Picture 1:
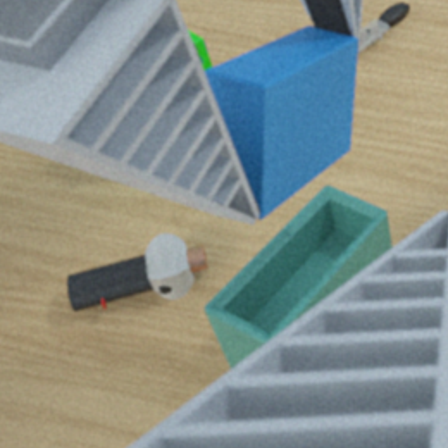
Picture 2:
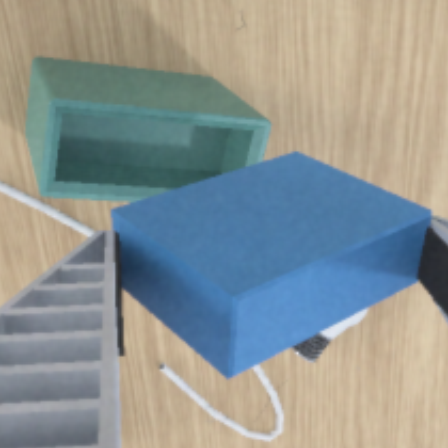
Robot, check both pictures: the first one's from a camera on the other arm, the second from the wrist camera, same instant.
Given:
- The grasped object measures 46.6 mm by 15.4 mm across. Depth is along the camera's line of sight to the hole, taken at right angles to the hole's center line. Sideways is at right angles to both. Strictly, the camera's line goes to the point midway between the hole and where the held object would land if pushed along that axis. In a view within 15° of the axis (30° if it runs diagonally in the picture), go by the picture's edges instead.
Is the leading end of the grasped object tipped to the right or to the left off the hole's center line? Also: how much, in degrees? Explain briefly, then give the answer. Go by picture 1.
Leading end at [284, 176]
30 mm back along its center line: [288, 69]
If it were straight, that would be at [260, 87]
The difference has a component of 32.3 px to the right
At about 4.24 px/mm, that's 32.3 / 4.24 = 7.6 mm
Its tail end leans asin(7.6 / 30) = 15° that way, so its leading end points to the left
Answer: left, 15 degrees
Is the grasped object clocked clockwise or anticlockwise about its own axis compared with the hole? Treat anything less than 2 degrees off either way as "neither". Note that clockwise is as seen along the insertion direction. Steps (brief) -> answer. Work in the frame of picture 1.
Across its leading end, its midline runs from [260, 169] to [308, 183]
Matched to the hole, that would run from [263, 167] to [305, 184]
So it's rolled about 11° anticlockwise
Answer: anticlockwise
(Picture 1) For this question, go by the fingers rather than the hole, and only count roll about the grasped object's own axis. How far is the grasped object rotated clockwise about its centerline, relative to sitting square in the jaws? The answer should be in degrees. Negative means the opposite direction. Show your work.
Across its leading end, its midline runs from [260, 169] to [308, 183]
Square in the fingers, that would run from [260, 169] to [308, 182]
So it's rolled about 1° clockwise
Answer: +1
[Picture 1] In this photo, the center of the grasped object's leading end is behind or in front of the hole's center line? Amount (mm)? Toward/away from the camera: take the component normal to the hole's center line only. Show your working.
Picture 1: leading end at [284, 176], hole at [300, 257]
Picture 2: leading end at [208, 210], hole at [158, 158]
Let g be the gap along the axis, d the offset away from picture 1's camera, and s the offset to the right in picture 1
s ≈ 1.6 mm
In picture 1 it looks 21.9 mm out along the axis: 0.65 g + 0.76 d = 21.9
In picture 2 it looks 2.1 mm across the axis (right is positive): 0.99 d + 0.13 s = 2.1
Solving: g = 31.5 mm, d = 1.9 mm
Answer: behind, 1.9 mm
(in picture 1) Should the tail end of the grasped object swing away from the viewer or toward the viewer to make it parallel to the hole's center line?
toward
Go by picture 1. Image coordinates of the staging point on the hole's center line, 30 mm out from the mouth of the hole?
[280, 185]
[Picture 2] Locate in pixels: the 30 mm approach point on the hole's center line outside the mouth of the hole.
[195, 209]
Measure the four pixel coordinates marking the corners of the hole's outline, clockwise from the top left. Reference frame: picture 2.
[63, 115], [256, 133], [241, 196], [55, 184]
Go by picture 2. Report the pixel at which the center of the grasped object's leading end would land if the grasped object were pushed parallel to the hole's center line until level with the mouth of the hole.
[168, 157]
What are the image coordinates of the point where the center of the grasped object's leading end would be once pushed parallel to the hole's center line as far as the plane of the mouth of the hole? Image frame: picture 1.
[304, 250]
